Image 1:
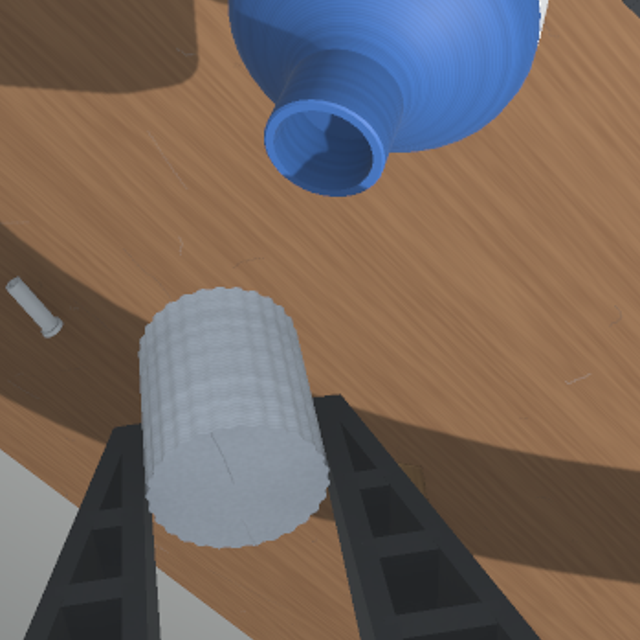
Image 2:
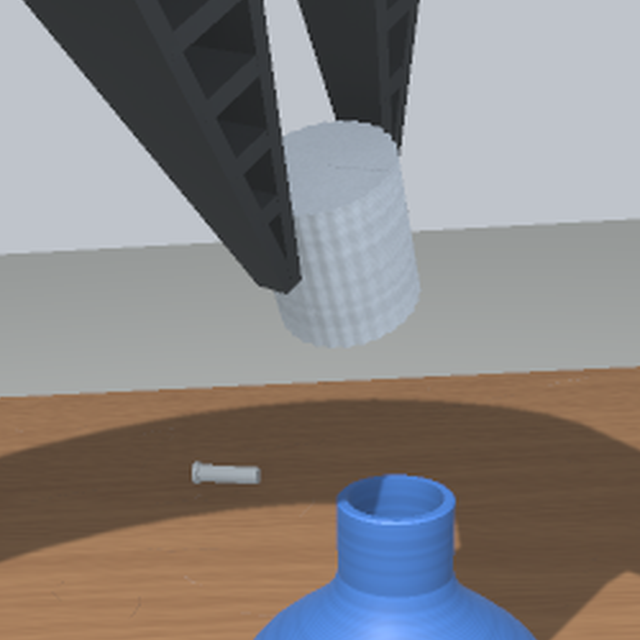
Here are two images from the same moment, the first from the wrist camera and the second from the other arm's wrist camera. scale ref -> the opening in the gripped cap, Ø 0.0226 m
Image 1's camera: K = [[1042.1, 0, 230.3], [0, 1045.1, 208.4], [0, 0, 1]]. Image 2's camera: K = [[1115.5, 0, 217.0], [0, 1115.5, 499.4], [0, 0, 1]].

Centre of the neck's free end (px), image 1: (322, 151)
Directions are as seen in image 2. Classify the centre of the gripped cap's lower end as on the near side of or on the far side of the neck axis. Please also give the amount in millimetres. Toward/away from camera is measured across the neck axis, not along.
Far side, 17.4 mm
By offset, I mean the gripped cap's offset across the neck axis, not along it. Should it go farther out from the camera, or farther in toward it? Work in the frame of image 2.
Farther in toward the camera, 17.4 mm.
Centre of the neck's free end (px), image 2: (395, 497)
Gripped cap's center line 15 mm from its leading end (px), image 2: (334, 234)
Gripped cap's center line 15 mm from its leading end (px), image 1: (228, 415)
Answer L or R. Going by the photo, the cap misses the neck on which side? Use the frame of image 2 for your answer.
L
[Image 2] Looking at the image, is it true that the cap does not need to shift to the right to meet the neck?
No
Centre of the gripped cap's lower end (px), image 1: (218, 348)
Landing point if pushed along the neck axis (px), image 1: (278, 213)
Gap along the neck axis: 32.6 mm
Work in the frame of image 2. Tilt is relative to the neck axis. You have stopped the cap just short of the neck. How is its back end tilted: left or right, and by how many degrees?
Left, 9°
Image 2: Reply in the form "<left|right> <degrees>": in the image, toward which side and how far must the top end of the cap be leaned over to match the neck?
right 9
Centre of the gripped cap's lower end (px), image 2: (349, 299)
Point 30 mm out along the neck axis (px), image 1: (269, 277)
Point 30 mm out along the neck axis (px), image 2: (395, 338)
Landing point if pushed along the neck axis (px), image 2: (351, 461)
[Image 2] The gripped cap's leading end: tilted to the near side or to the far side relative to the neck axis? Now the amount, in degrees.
Far side, 26°
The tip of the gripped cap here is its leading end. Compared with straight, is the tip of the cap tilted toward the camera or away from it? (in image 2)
The tip is tilted 26° away from the camera.
